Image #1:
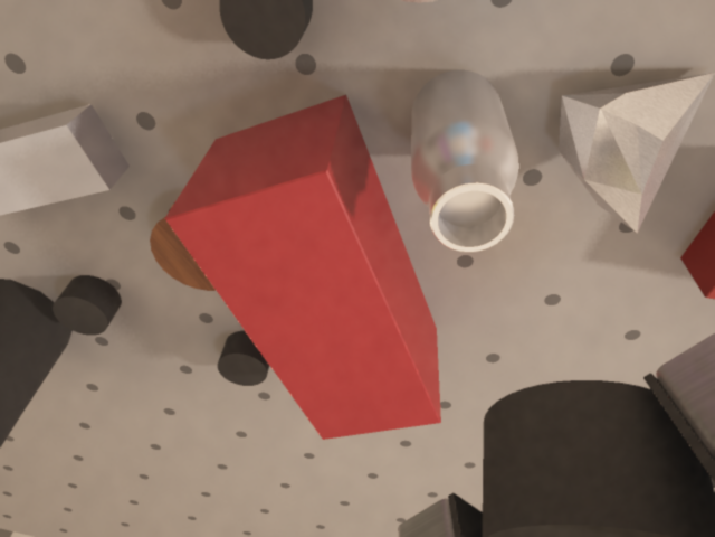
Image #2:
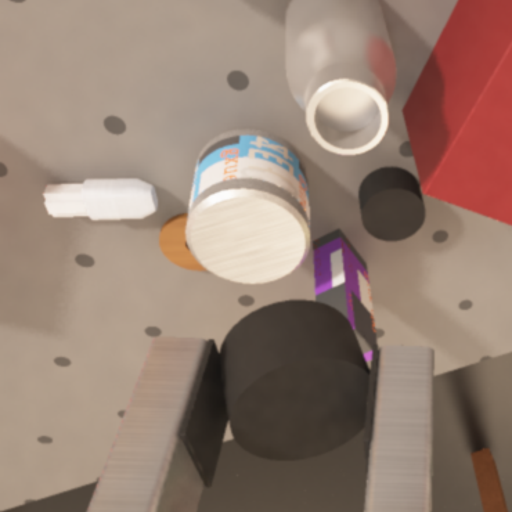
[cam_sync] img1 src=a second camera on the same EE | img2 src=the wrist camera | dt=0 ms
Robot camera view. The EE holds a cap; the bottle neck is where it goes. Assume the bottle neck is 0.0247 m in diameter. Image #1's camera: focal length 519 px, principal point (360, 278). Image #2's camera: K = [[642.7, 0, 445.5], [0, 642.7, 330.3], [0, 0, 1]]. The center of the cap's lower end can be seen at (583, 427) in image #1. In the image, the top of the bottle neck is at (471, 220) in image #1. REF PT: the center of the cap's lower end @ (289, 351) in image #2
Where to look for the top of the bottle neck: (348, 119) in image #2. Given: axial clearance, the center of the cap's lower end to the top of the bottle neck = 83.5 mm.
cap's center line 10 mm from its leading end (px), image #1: (590, 495)
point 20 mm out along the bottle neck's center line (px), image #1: (478, 262)
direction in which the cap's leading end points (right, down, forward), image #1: [0.16, -0.77, 0.62]
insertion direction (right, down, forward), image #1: [0.08, -0.65, 0.76]
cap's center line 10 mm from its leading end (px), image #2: (298, 384)
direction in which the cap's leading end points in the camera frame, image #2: [-0.36, -0.65, 0.68]
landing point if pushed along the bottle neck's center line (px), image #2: (287, 148)
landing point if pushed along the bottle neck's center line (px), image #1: (507, 161)

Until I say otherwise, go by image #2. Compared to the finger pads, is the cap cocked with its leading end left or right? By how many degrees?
21° left

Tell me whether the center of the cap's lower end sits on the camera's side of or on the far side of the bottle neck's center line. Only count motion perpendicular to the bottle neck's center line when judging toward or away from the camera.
far side

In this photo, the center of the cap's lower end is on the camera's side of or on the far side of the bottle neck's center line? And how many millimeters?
9.2 mm to the far side

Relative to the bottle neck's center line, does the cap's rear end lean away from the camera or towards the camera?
towards

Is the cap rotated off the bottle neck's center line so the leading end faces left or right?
left

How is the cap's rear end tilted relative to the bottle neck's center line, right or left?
right

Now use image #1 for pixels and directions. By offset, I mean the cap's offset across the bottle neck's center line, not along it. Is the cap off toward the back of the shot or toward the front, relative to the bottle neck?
Toward the front

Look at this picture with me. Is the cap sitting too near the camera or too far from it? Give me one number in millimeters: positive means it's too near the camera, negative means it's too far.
+16.4 mm
